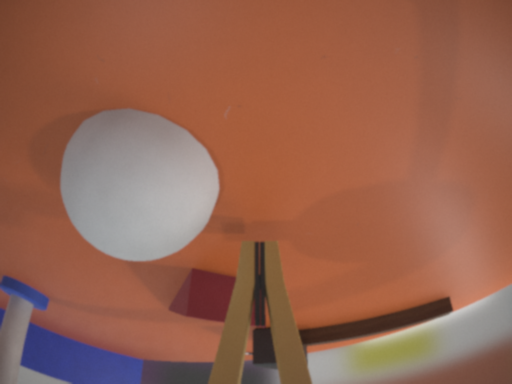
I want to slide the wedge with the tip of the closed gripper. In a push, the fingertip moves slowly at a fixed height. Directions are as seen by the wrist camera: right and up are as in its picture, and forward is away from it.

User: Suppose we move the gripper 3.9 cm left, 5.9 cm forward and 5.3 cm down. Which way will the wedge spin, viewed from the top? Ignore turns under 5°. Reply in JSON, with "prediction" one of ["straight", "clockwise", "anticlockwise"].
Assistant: {"prediction": "anticlockwise"}

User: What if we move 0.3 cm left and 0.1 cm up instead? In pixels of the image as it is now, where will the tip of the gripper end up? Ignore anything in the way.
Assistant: [253, 245]

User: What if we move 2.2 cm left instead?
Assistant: [214, 247]

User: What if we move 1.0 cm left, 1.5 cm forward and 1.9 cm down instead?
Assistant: [241, 275]

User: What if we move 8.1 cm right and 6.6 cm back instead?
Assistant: [500, 271]

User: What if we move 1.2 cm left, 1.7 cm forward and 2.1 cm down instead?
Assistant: [237, 278]

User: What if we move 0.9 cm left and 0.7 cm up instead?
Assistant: [240, 233]
